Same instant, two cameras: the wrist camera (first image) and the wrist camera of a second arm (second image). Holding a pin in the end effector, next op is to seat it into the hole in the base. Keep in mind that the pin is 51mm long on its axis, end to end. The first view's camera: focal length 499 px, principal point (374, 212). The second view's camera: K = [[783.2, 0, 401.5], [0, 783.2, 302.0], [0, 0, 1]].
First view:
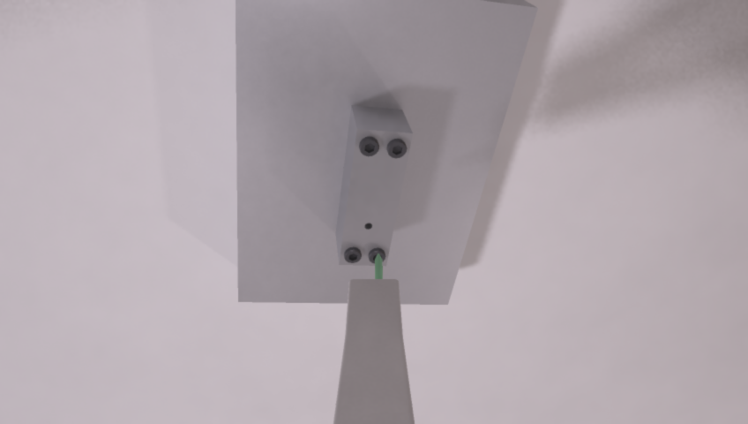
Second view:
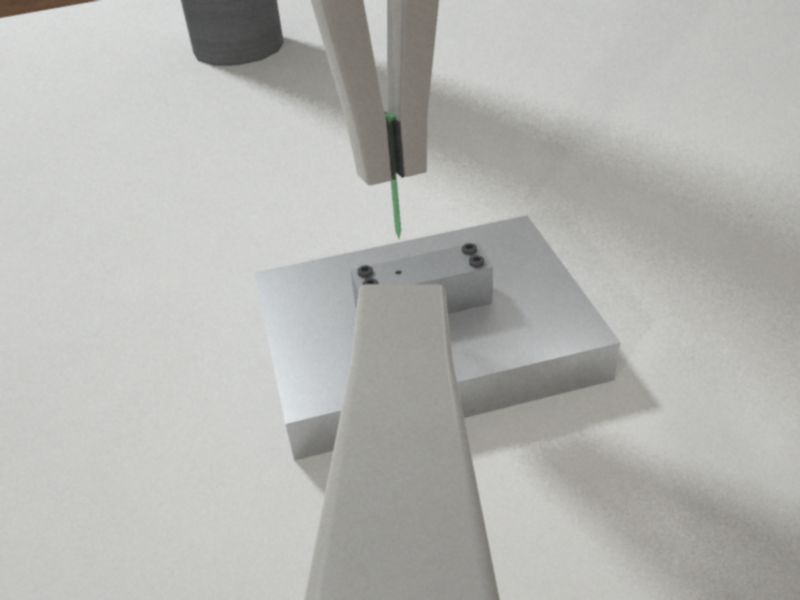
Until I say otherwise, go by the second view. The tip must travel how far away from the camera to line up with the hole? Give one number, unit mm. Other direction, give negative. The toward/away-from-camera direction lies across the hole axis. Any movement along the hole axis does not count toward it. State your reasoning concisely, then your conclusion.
The second view: tip at (399, 239), hole at (398, 272)
The first view: tip at (378, 253), hole at (368, 226)
Let g be the gap along the axis, d the offset away from the second view's camera, and s the offset to the right in the second view
s ≈ 1.3 mm
In the second view it looks 13.2 mm out along the axis: 0.79 g + 0.61 d = 13.2
In the first view it looks 1.4 mm across the axis (right is positive): -0.87 d + 0.49 s = 1.4
Solving: g = 17.4 mm, d = -0.9 mm
Final answer: +0.9

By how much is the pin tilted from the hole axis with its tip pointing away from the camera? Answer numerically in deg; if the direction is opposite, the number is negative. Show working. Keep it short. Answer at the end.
Tip at (399, 239)
50 mm back along its center line: (388, 117)
If it were straight, that would be at (389, 124)
The difference has a component of 8.5 px further from the camera
At about 1.27 px/mm, that's 8.5 / 1.27 = 6.7 mm
Its rear end leans asin(6.7 / 50) = 8° that way, so its tip points nearer to the camera
Final answer: -8

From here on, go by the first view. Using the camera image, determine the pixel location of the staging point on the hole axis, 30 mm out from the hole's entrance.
(379, 281)

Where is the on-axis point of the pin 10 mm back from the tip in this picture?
(378, 272)

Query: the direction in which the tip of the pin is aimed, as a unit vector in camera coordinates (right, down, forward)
[0.00, -0.53, 0.85]

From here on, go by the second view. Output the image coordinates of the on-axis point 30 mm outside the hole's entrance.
(393, 211)

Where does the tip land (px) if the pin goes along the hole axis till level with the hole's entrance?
(401, 273)

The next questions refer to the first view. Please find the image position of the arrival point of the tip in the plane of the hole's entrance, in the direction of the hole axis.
(372, 223)

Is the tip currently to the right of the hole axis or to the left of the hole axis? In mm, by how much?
right, 1.5 mm
